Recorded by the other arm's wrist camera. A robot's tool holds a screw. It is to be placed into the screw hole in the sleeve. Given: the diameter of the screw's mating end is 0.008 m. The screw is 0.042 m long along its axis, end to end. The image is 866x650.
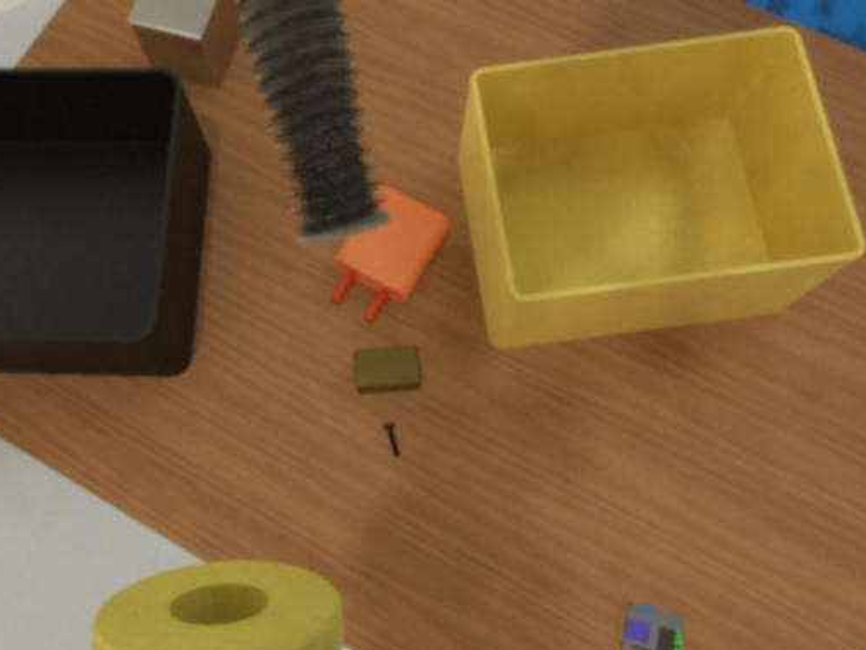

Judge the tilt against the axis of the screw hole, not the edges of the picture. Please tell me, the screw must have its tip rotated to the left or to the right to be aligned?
To the left.
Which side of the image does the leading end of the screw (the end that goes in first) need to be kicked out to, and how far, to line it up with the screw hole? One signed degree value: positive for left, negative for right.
14°
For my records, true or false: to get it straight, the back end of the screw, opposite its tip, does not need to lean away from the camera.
False
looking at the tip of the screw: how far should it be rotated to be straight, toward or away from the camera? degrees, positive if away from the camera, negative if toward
-9°
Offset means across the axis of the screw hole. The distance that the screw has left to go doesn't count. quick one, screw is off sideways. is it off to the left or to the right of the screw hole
to the right
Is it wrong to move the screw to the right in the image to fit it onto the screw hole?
Yes
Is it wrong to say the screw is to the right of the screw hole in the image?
No
